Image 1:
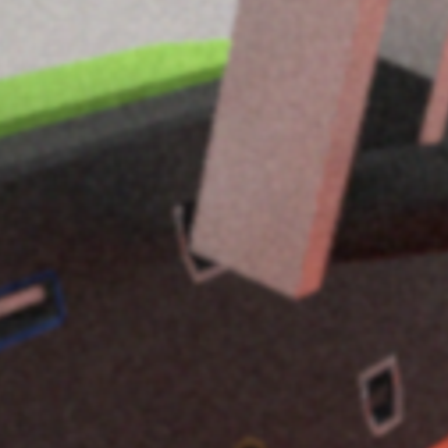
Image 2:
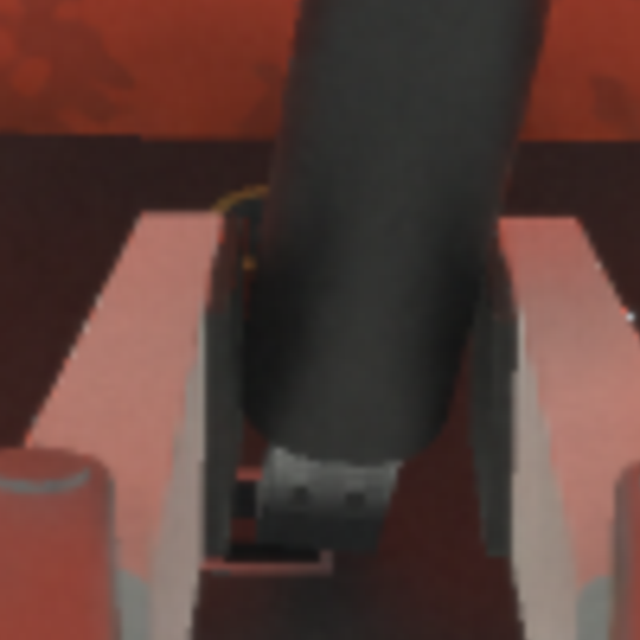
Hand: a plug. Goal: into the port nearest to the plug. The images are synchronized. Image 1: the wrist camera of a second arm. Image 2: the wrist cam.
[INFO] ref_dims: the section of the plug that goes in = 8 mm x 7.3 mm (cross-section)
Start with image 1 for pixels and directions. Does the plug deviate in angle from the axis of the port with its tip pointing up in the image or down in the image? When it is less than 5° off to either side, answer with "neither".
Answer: neither
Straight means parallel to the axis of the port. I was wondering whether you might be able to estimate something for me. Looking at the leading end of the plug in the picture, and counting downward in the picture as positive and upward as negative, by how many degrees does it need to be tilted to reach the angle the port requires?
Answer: -4°
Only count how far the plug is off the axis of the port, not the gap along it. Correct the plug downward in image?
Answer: Yes
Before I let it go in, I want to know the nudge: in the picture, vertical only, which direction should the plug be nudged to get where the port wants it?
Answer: Down
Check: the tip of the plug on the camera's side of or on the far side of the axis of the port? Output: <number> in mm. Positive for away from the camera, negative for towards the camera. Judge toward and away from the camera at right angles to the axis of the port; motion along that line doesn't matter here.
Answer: -4.6
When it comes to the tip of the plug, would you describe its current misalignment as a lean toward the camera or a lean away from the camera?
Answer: Away
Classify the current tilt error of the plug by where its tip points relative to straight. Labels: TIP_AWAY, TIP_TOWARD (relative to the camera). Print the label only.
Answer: TIP_AWAY
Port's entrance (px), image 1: [204, 238]
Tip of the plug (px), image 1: [207, 226]
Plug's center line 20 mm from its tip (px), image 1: [333, 210]
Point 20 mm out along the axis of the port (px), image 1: [342, 233]
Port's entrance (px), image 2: [256, 521]
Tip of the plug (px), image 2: [316, 509]
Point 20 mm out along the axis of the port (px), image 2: [253, 307]
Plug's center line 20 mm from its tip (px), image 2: [359, 311]
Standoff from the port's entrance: 3.7 mm
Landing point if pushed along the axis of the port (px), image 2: [316, 546]
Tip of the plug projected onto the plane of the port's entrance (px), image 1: [182, 227]
